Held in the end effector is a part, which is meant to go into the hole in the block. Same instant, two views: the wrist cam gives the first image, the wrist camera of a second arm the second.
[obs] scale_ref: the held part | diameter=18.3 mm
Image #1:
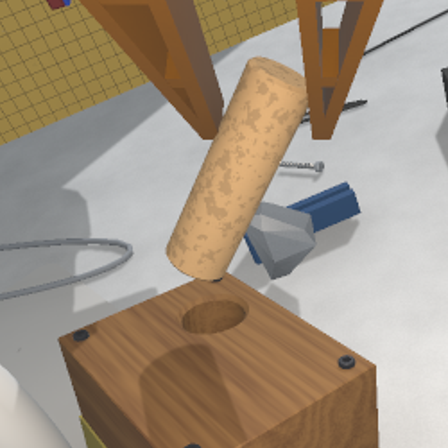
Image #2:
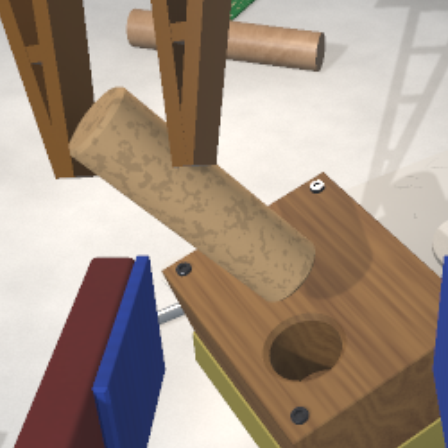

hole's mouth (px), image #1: [212, 313]
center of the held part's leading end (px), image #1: [195, 262]
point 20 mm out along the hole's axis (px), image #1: [202, 256]
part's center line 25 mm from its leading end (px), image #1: [228, 190]
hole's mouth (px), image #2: [304, 346]
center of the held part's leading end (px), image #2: [291, 273]
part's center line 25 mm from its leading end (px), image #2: [216, 214]
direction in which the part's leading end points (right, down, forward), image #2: [0.68, 0.50, 0.54]
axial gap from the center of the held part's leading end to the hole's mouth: 22 mm
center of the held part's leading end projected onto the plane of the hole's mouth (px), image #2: [310, 326]
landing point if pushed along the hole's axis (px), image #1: [206, 325]
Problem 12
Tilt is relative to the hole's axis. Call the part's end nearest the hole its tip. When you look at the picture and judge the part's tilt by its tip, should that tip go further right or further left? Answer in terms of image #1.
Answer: The tip should go further right.
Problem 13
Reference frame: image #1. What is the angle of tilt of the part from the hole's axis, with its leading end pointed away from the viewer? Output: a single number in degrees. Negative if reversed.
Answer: 8.8
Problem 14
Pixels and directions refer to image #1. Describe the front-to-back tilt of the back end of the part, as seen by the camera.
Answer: Leaning toward the camera
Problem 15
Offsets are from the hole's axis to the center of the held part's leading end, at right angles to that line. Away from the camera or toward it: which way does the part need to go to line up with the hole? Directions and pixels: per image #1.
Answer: away
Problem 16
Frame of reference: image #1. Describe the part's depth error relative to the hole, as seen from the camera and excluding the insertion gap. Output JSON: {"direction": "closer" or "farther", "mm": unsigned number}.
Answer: {"direction": "closer", "mm": 6}
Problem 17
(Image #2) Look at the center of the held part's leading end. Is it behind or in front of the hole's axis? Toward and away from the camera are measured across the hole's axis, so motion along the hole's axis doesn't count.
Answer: behind
